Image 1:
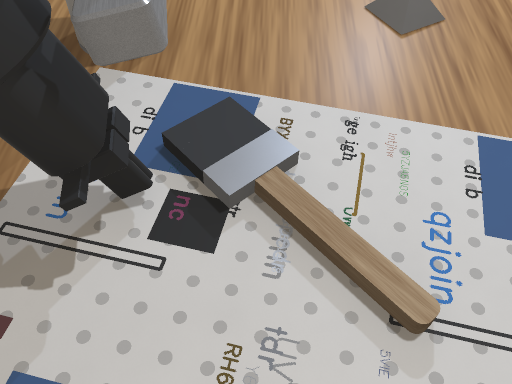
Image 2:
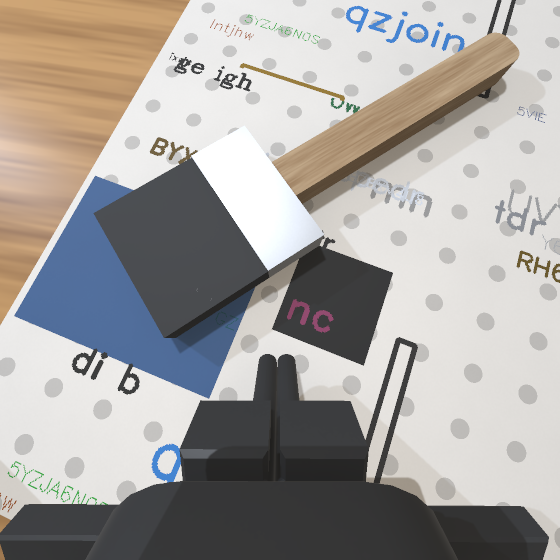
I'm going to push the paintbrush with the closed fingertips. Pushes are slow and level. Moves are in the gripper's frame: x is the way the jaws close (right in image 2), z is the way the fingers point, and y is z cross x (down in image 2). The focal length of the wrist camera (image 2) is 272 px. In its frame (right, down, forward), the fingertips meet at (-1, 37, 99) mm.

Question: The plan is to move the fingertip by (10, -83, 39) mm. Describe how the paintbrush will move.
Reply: It slides along with almost no turn.
